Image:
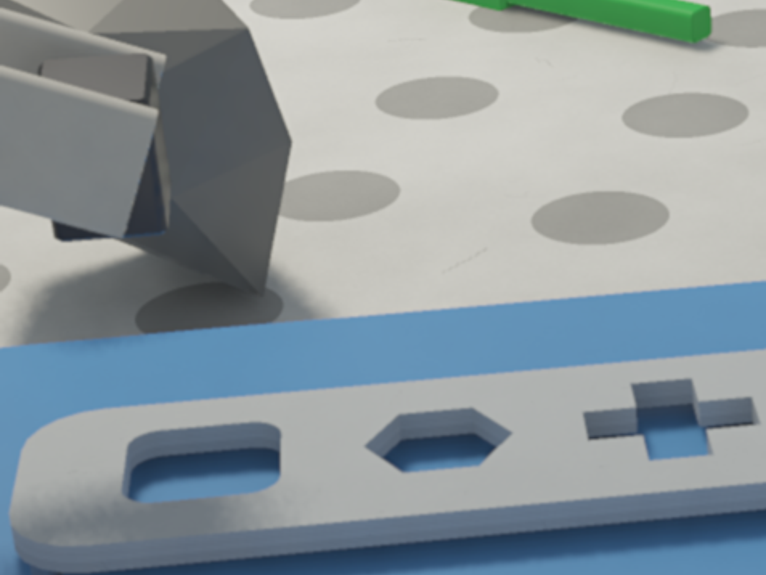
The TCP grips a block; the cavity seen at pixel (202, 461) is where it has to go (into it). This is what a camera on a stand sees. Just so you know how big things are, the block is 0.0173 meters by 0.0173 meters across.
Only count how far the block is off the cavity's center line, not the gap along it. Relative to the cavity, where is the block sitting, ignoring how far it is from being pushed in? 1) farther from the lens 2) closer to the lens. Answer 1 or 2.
1

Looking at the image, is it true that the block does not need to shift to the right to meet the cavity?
No

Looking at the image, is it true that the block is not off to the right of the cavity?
Yes

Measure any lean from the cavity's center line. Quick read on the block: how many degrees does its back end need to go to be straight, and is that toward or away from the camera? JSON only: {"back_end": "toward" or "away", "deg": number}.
{"back_end": "away", "deg": 7}
